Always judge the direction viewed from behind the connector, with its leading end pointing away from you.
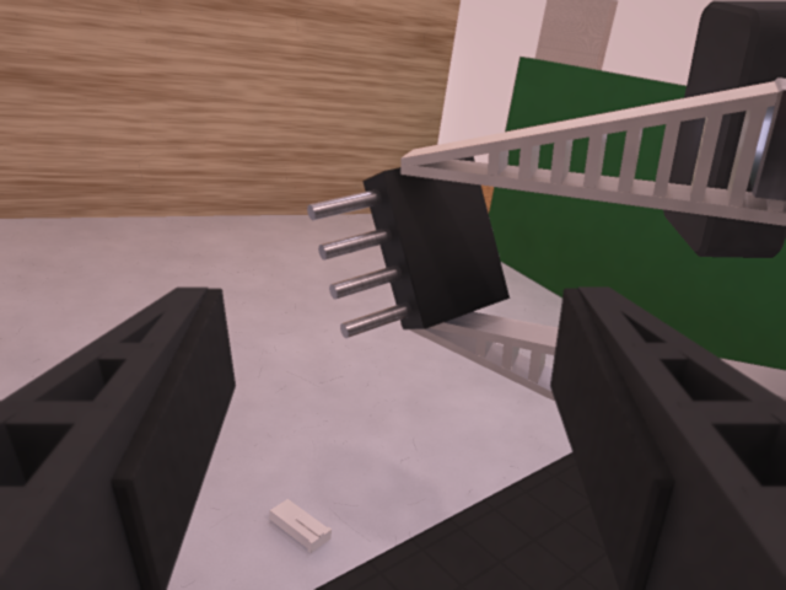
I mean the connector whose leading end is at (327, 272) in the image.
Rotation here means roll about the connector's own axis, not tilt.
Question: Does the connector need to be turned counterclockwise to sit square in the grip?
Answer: yes
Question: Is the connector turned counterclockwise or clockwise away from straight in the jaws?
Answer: clockwise
